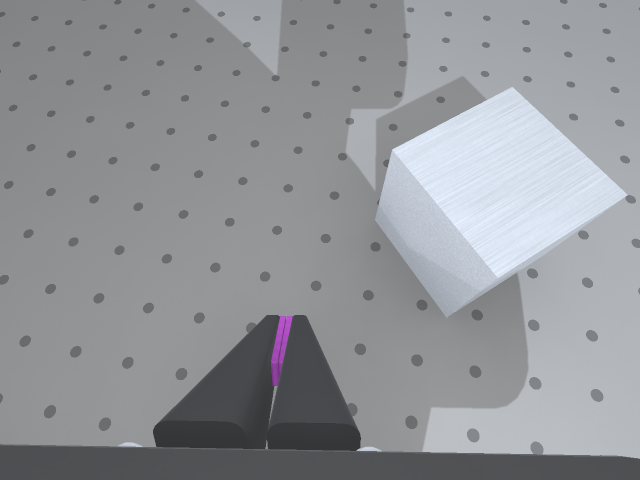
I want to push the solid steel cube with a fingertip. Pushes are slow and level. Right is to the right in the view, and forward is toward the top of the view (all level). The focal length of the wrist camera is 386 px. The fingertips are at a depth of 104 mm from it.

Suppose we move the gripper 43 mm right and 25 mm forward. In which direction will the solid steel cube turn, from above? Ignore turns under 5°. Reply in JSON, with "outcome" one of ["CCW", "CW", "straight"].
{"outcome": "straight"}

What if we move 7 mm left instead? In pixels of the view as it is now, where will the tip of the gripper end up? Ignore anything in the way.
[261, 326]

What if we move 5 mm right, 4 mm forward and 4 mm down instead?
[306, 314]

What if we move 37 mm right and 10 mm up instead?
[437, 317]

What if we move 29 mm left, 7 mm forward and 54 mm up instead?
[58, 208]

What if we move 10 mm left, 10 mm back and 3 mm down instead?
[247, 366]

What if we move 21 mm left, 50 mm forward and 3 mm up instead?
[225, 164]
